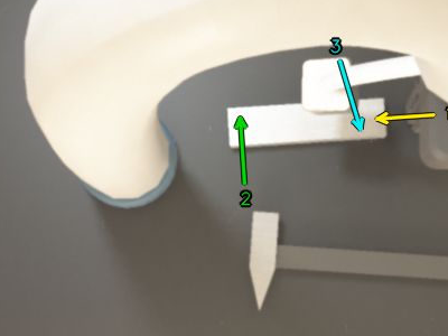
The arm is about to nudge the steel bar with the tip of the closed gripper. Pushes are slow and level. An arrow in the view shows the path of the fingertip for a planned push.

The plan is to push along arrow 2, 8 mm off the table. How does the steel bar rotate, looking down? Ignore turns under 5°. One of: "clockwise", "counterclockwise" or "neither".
clockwise
